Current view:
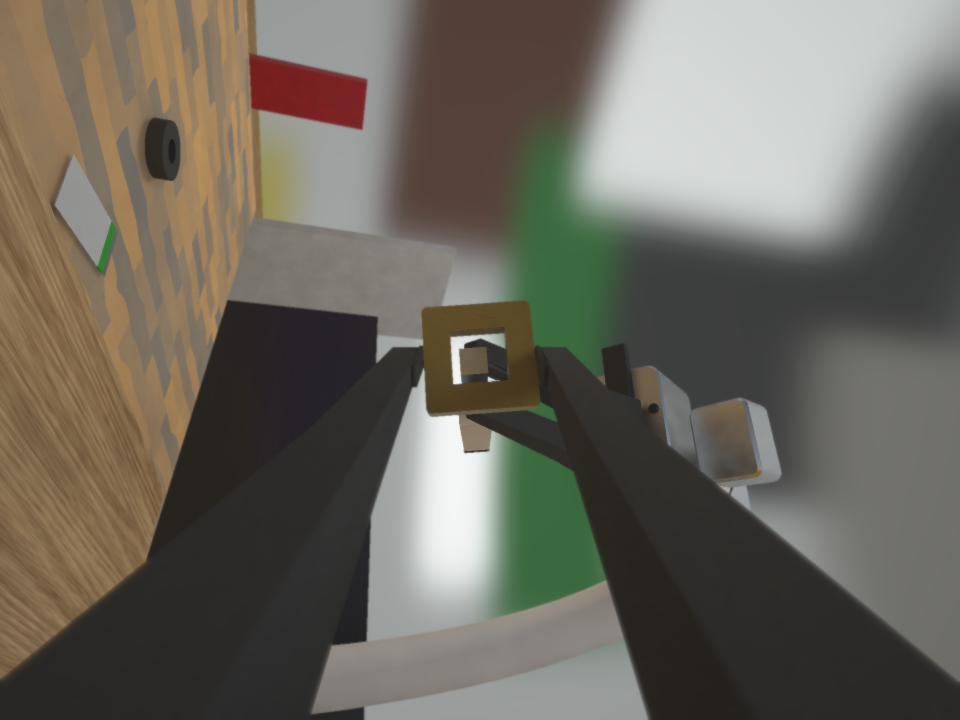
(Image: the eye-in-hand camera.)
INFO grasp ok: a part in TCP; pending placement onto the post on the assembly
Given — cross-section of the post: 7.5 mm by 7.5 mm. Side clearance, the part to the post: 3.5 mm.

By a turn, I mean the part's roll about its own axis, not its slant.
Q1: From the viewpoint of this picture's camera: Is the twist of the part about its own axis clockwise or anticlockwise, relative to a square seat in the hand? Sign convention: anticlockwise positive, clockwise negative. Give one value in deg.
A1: 4
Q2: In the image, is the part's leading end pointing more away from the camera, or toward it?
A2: away
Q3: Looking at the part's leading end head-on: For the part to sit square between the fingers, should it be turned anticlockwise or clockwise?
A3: anticlockwise
